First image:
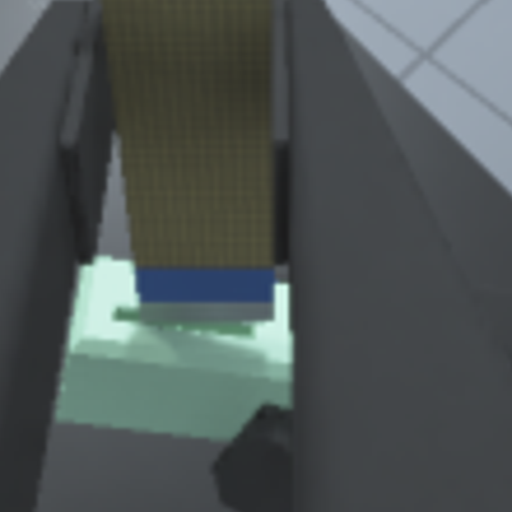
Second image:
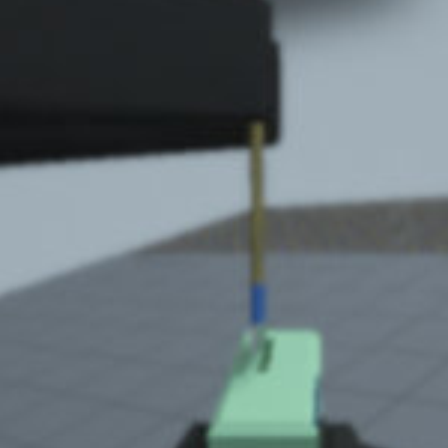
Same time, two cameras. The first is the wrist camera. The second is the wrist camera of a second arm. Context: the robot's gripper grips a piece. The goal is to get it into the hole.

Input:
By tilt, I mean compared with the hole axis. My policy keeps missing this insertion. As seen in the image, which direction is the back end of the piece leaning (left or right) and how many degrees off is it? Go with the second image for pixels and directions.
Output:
Right, 2 degrees
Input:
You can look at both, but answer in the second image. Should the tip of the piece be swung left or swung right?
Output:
It should be swung right.
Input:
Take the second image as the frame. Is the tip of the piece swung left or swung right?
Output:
It's swung left.
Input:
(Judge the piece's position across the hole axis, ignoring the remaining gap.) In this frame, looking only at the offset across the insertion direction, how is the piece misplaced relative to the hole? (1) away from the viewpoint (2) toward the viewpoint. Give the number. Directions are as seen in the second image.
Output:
2
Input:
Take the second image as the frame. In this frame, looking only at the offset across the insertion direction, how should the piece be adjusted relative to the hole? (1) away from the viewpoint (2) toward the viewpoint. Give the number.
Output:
1
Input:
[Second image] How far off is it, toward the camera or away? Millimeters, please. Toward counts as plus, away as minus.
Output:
+2 mm
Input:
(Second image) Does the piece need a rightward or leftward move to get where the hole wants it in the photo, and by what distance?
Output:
Rightward, 1 mm
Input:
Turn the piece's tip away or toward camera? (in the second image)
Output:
away
